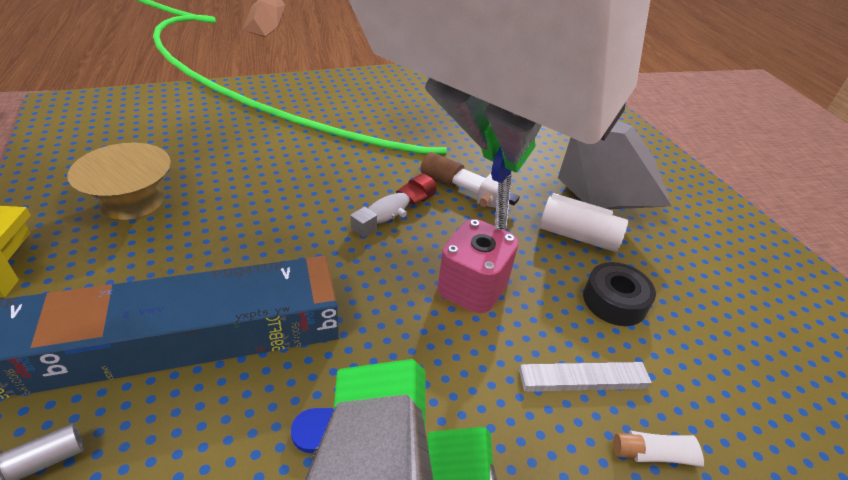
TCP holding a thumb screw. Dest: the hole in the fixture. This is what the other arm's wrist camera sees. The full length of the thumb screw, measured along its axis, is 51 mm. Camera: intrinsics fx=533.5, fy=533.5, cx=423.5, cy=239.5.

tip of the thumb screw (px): [500, 226]
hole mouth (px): [483, 242]
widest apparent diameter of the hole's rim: 15 px
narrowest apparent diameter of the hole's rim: 10 px
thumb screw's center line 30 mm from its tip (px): [504, 180]
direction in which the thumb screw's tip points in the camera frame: [0.04, 0.69, 0.73]
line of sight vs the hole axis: 49°
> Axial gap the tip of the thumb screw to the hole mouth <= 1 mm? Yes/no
yes
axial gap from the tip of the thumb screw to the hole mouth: 0.5 mm
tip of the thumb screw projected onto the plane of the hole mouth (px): [500, 227]
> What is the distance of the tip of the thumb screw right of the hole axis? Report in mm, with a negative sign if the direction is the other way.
6.5
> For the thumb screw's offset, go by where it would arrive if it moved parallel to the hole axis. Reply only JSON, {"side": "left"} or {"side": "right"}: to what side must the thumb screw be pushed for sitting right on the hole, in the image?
{"side": "left"}
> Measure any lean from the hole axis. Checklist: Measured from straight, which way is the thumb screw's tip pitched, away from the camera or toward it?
The tip is pitched 6° away from the camera.
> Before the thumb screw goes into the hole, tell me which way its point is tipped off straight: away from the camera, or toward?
Away
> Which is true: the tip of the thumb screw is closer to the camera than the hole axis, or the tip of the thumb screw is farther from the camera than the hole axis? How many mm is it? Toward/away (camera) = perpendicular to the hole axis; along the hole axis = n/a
farther, 13.8 mm
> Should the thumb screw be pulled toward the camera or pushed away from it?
pulled
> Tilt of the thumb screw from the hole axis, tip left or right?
right
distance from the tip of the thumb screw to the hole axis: 15.3 mm
